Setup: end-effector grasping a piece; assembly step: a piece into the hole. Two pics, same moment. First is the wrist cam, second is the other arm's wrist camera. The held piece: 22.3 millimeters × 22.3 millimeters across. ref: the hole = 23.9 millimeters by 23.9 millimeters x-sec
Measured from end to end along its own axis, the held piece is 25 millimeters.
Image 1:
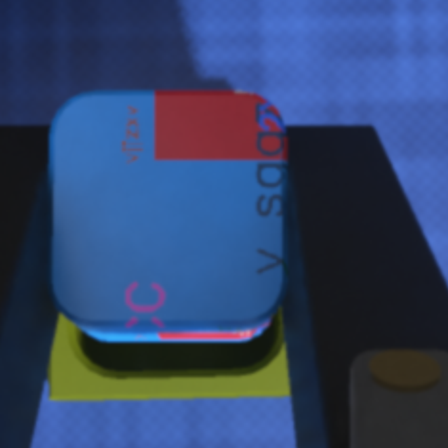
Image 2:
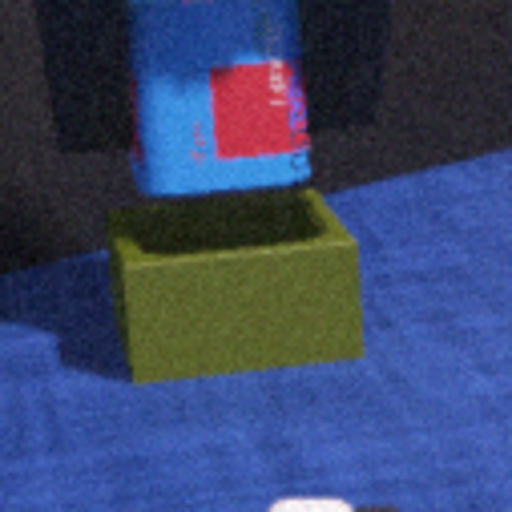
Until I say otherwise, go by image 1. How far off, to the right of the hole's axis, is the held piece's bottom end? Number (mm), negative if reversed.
-0.1
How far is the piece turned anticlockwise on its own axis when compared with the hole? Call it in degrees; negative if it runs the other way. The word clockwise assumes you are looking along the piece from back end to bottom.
-1
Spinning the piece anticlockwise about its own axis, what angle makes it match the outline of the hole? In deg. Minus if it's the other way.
1
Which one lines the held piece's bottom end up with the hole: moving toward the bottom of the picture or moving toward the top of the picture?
down
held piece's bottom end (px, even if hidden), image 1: [174, 241]
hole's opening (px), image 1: [176, 267]
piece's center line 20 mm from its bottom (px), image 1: [169, 214]
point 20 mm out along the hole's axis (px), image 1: [171, 244]
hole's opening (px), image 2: [225, 224]
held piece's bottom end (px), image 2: [219, 173]
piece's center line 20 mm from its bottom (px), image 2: [207, 23]
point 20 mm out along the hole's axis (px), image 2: [213, 75]
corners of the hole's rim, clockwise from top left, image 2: [127, 213], [298, 195], [329, 237], [144, 257]
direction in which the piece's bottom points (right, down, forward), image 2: [0.06, 0.95, 0.31]
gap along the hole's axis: 6.5 mm
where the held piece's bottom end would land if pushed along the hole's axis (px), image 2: [222, 221]
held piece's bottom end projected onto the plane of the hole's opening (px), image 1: [175, 249]
